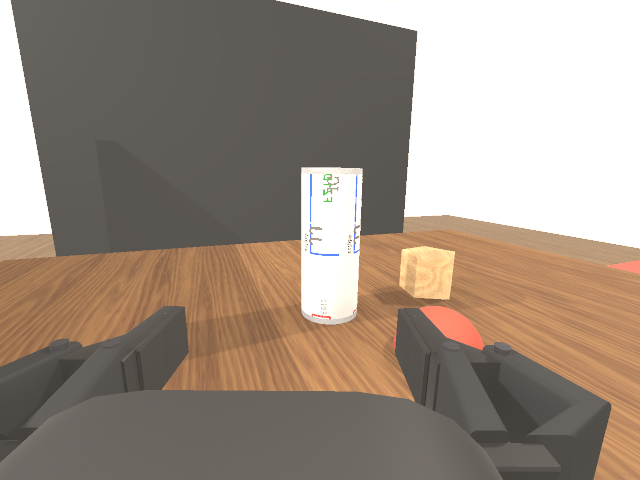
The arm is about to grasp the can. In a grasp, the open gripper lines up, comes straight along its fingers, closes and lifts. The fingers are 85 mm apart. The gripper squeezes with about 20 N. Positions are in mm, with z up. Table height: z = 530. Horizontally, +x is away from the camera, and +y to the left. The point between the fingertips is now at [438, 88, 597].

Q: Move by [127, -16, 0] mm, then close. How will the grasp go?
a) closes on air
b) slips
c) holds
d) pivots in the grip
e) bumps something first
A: a
